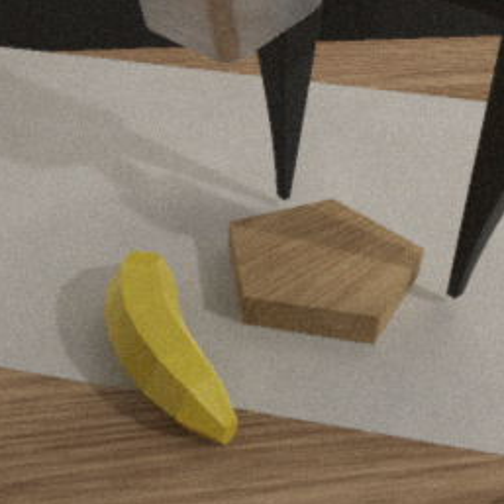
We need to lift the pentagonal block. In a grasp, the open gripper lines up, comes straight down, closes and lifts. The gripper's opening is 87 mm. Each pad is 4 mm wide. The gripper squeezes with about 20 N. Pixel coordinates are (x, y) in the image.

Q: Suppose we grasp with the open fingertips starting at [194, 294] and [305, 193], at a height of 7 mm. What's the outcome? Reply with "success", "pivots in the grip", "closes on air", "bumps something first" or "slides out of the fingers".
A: slides out of the fingers
